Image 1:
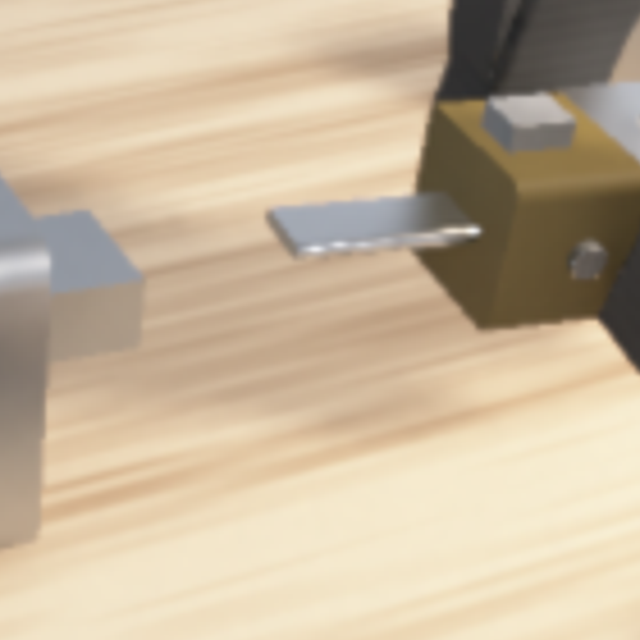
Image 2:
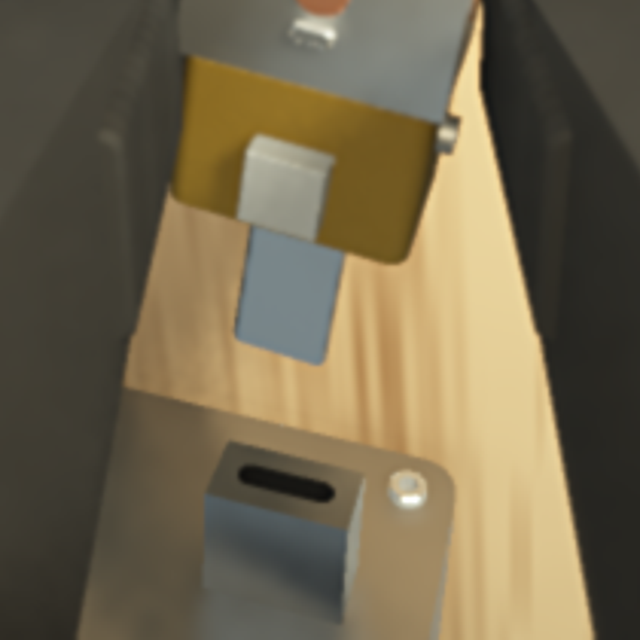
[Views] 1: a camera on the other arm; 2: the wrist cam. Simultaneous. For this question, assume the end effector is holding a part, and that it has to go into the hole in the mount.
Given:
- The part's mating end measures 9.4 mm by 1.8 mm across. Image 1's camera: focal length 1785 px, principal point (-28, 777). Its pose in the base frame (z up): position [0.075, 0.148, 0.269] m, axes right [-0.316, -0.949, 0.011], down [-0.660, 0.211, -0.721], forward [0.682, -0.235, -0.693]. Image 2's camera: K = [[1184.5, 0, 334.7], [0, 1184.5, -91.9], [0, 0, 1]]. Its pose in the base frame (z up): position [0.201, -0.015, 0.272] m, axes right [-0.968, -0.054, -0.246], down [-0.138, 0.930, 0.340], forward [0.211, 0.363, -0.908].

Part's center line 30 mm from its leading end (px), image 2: (325, 76)
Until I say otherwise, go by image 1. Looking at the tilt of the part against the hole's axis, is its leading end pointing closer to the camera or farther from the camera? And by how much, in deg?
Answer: Farther, 5°
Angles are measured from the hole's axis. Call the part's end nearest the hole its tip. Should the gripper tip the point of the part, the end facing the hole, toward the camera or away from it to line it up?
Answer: Toward the camera
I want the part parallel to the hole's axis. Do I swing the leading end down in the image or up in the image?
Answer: Down
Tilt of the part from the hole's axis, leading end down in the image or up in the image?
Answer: Up
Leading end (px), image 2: (279, 347)
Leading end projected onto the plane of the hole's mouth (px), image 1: (111, 259)
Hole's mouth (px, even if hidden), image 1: (113, 277)
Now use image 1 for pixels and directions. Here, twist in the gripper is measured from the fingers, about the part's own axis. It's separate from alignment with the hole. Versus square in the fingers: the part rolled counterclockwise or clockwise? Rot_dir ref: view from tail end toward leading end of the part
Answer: Clockwise
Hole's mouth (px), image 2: (286, 483)
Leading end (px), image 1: (281, 233)
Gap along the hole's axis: 18.3 mm
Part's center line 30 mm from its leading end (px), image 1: (555, 207)
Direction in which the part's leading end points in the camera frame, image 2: [-0.15, 0.91, 0.38]
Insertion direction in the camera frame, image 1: [-0.95, 0.21, -0.24]
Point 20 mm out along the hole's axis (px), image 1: (298, 248)
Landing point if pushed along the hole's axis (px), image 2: (273, 492)
